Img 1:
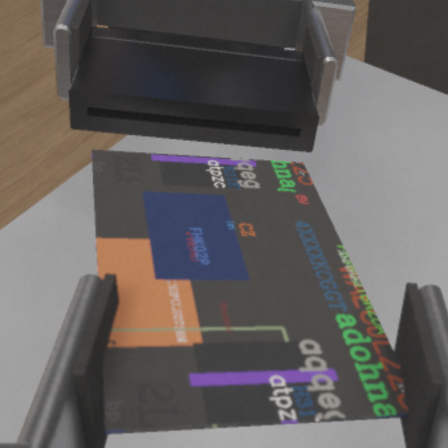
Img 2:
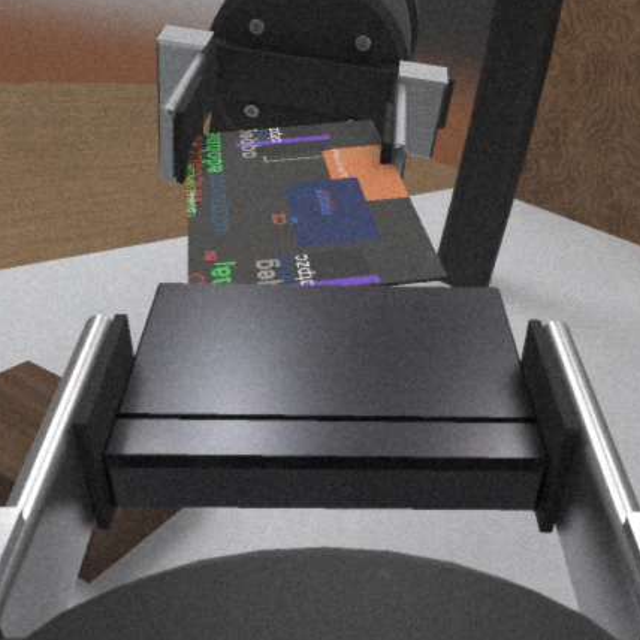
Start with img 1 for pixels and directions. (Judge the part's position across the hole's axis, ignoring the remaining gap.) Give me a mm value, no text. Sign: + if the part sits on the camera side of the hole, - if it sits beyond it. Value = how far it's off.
-3.9

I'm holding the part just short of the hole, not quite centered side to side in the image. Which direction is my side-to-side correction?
Leftward.

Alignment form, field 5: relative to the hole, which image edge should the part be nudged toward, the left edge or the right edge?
Left edge

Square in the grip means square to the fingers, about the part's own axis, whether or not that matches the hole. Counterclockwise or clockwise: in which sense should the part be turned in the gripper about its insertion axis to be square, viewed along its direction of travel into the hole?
Counterclockwise

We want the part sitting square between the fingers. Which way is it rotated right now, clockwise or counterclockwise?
Right now it's rotated clockwise, by 9°.

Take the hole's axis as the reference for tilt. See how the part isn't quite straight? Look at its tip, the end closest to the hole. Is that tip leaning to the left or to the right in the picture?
Left

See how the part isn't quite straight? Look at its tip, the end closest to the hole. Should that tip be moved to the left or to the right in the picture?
Right

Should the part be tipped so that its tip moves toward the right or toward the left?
Its tip should move toward the right.

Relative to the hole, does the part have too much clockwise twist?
Yes.

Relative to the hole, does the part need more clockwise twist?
No.

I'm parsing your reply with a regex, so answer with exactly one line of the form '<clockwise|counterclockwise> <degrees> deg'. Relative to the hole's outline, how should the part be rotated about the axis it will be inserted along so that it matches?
counterclockwise 3 deg
